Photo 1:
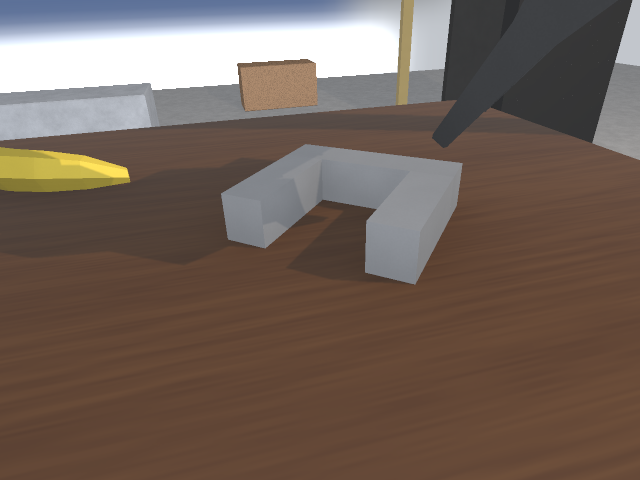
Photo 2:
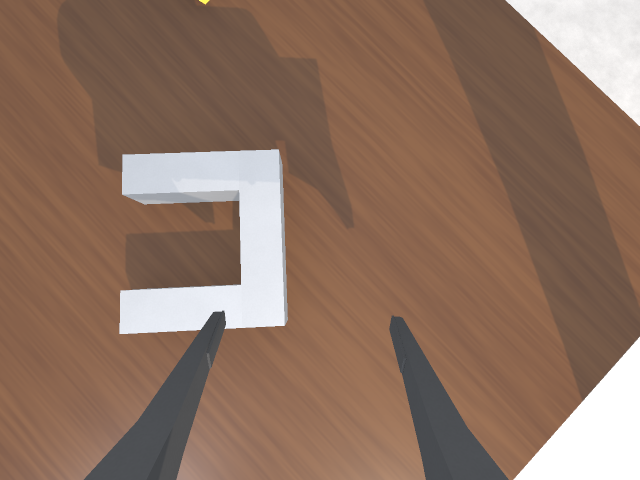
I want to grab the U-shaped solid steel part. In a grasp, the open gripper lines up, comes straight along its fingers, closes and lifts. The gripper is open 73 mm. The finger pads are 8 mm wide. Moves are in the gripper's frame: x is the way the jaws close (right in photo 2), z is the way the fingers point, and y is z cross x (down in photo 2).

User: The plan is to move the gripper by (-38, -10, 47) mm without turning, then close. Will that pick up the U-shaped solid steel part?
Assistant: Yes.
